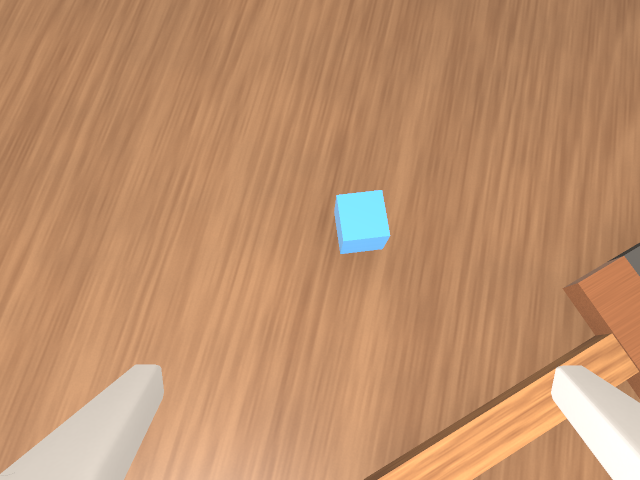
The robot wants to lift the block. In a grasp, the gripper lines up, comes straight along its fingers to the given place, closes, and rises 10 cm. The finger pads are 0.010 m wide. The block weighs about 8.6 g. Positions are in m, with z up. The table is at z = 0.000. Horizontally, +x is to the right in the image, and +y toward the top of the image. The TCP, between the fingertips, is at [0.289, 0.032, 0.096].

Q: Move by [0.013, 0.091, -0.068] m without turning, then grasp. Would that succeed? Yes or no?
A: No

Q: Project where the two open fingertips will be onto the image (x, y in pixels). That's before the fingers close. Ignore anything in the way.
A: [262, 158] and [473, 160]

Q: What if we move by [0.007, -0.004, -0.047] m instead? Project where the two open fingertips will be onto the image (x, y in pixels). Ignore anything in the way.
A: [226, 391] and [502, 391]

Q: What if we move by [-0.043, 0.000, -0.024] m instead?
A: [36, 378] and [361, 379]
